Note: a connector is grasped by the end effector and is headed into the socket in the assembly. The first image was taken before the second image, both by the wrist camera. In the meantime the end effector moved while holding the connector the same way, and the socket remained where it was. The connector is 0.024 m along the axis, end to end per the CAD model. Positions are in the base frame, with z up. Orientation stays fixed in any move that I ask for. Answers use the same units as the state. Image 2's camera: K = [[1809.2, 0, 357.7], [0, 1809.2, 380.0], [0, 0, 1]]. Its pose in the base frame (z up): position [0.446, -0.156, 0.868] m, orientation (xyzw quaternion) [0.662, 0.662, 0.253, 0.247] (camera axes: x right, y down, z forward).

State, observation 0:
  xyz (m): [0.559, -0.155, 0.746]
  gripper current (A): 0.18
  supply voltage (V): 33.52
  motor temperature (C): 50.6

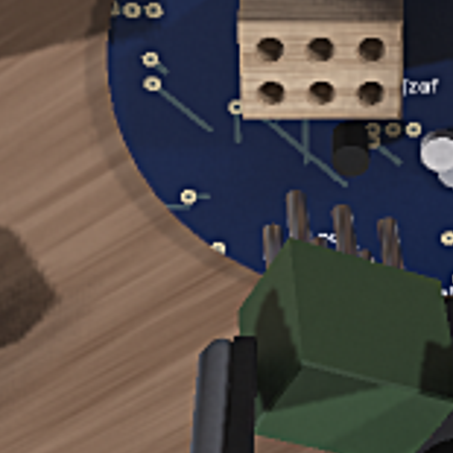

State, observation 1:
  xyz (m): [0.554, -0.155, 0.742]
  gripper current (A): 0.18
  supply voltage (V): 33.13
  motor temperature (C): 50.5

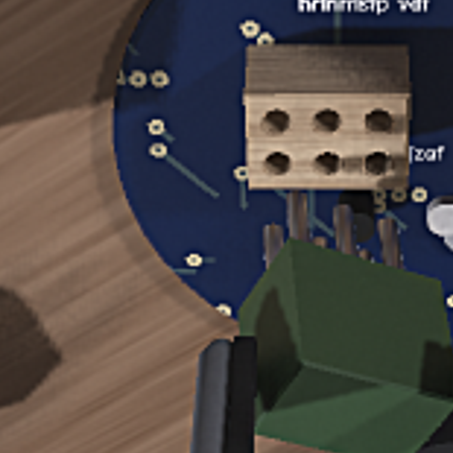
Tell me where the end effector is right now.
[0.554, -0.155, 0.742]

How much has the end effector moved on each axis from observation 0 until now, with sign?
[-0.005, 0.000, -0.004]

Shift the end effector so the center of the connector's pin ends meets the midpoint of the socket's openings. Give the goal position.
[0.550, -0.155, 0.734]

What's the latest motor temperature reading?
50.5 C
